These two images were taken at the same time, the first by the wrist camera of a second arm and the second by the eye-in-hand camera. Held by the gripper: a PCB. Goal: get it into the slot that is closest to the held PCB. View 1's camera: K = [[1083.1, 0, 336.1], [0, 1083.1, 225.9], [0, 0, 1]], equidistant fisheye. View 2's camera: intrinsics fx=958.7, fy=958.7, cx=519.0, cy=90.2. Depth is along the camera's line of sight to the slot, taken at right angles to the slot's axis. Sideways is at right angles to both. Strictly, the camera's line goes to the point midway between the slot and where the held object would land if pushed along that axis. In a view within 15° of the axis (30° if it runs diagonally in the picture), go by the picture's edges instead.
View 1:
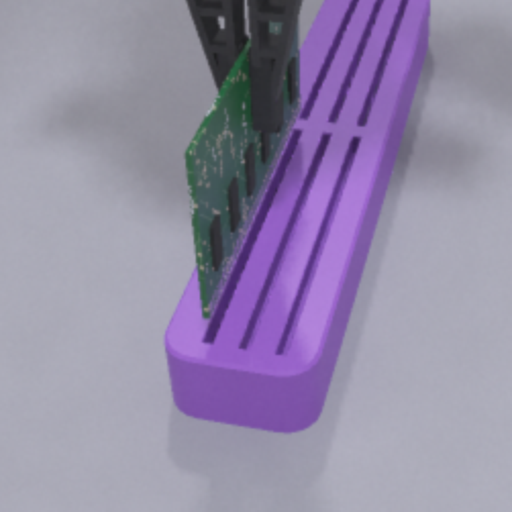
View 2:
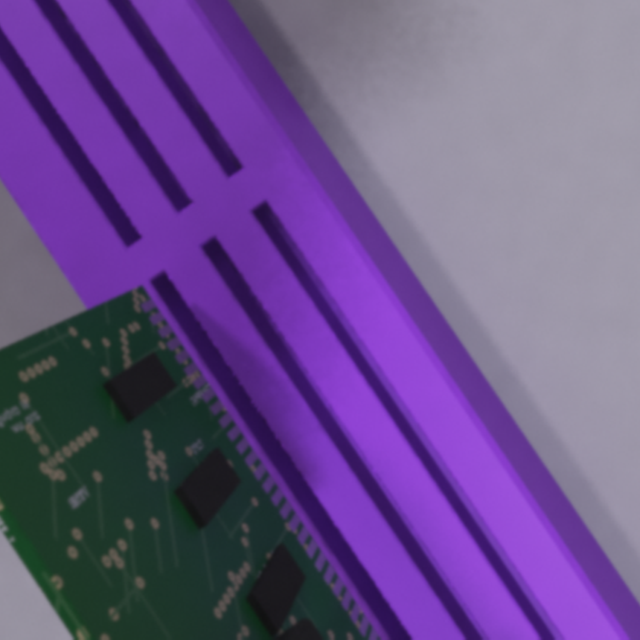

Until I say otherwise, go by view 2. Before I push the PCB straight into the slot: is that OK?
Yes. It's lined up and straight, so push it straight in.
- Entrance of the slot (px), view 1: (258, 223)
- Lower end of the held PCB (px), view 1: (257, 201)
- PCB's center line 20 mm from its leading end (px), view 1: (253, 136)
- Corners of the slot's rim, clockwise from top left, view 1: (293, 131), (301, 132), (214, 339), (203, 337)
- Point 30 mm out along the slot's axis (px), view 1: (252, 126)
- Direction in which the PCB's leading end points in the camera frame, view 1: [0.00, 0.78, 0.63]
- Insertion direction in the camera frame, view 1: [0.00, 0.78, 0.62]
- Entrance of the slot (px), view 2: (336, 544)
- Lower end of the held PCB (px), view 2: (325, 567)
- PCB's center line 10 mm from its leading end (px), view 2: (308, 606)
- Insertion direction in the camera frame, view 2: [0.02, 0.02, 1.00]
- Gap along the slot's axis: 7 mm
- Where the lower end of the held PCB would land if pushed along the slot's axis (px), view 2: (336, 543)
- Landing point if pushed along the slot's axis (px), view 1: (258, 223)
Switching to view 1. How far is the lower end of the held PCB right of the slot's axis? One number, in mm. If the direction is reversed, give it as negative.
0
